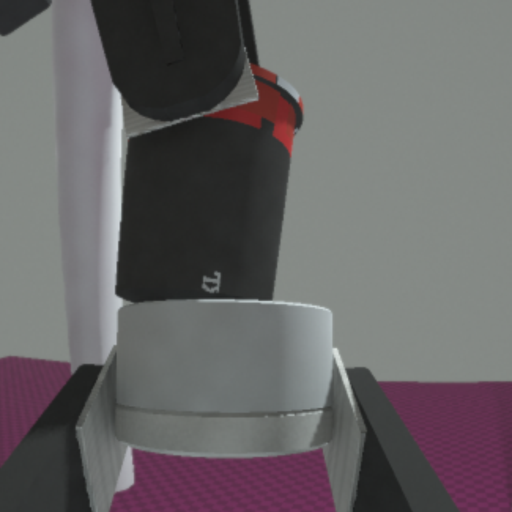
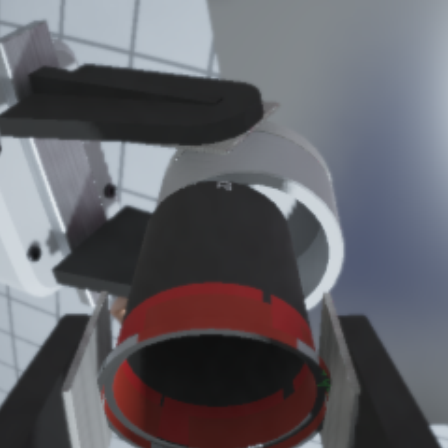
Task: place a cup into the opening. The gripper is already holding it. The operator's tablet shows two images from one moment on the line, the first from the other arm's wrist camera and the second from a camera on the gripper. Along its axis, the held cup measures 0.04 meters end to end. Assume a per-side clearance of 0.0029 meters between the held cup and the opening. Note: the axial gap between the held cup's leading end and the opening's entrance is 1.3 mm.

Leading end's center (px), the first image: (192, 303)
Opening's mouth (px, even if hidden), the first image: (224, 313)
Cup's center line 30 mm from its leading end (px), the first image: (209, 150)
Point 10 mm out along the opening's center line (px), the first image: (225, 260)
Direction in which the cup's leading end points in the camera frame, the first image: [-0.08, 0.97, -0.23]
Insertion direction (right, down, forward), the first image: [-0.01, 0.98, -0.20]
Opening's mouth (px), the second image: (244, 257)
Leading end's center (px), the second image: (218, 240)
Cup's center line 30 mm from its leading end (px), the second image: (215, 358)
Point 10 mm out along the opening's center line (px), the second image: (243, 288)
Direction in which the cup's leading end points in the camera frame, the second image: [-0.02, -0.57, 0.82]
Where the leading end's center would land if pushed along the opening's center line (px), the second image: (218, 236)
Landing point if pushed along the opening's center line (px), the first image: (192, 310)
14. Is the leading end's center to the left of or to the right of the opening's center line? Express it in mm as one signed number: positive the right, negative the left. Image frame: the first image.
-6
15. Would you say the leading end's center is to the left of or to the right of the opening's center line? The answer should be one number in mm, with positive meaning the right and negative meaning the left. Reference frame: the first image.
-6
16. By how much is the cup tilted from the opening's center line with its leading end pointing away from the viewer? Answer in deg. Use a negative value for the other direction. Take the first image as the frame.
-1
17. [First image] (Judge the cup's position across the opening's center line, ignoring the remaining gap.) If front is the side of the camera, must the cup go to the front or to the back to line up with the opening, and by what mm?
To the back, 4 mm.
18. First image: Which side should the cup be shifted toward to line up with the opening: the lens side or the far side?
the far side
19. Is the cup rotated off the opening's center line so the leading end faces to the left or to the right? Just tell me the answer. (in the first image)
Left
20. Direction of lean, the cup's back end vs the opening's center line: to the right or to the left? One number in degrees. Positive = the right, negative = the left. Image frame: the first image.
4
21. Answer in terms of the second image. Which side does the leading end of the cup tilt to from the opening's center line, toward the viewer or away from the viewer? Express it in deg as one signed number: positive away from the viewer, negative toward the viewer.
-4
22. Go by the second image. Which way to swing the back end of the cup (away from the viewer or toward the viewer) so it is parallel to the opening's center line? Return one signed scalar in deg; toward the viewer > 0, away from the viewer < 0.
4
